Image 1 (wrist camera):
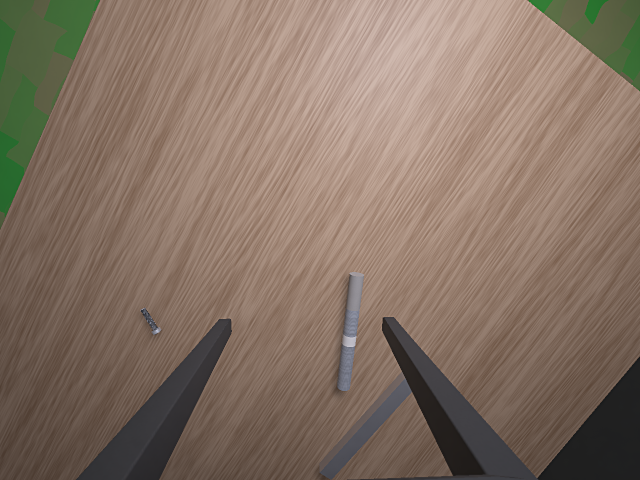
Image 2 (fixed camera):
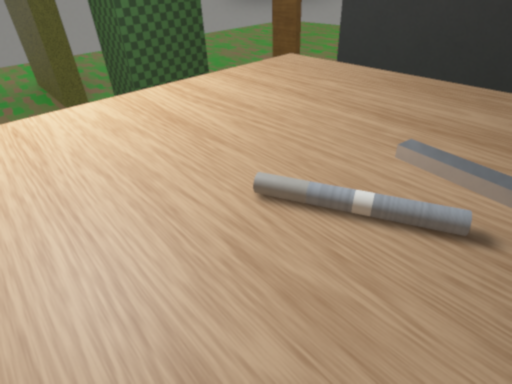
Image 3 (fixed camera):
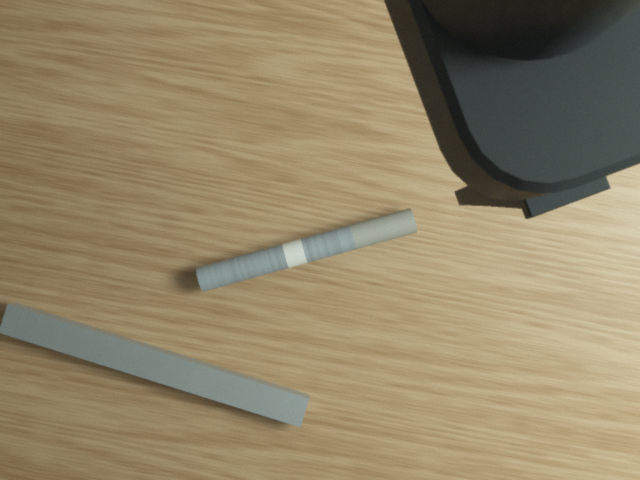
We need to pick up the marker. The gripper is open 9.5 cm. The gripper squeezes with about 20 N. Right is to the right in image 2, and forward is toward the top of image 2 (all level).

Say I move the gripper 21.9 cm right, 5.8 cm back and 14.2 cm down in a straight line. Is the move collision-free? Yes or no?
No
